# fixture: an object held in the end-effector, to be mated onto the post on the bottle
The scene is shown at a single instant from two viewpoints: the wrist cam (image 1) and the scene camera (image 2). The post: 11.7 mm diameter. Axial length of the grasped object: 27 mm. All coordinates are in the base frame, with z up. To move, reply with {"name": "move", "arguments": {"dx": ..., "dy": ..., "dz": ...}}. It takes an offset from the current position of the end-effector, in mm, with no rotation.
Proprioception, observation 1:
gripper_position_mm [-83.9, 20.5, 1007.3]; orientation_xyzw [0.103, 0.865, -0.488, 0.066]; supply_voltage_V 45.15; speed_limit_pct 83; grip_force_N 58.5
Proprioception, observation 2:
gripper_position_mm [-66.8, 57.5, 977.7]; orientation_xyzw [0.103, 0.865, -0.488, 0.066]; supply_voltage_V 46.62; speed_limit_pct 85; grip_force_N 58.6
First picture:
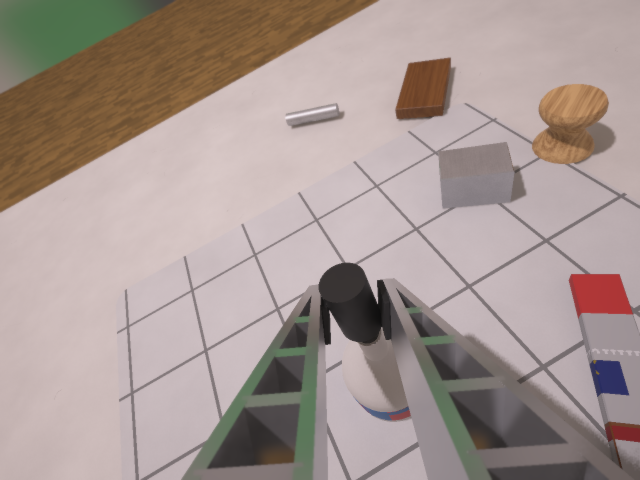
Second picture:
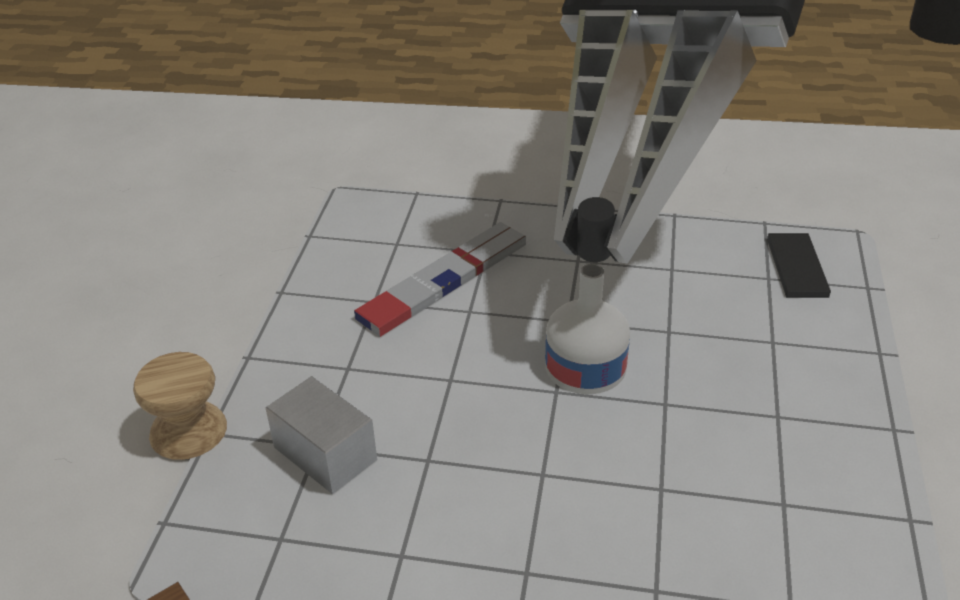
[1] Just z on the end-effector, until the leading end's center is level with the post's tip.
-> {"name": "move", "arguments": {"dx": 0.0, "dy": 0.0, "dz": -12.1}}
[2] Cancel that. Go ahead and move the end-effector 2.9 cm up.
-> {"name": "move", "arguments": {"dx": 0.0, "dy": 0.0, "dz": 29.0}}
